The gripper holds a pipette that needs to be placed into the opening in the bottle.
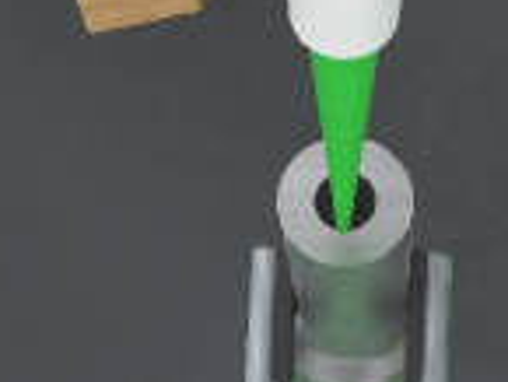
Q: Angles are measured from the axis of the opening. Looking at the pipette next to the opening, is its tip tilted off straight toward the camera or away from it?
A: Its tip is tilted off toward the camera.
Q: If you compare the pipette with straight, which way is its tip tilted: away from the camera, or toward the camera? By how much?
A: Toward the camera, 5 degrees
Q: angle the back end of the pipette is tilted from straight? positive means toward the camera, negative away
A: -5°
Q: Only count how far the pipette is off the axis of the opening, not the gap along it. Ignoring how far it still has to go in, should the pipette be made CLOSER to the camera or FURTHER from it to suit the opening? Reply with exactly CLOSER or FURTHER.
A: FURTHER
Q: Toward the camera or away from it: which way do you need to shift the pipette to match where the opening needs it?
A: Away
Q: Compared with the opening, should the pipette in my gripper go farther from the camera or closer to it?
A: It should go farther from the camera.
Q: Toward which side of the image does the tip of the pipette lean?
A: Left
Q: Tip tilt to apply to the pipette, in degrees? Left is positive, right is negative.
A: -2°
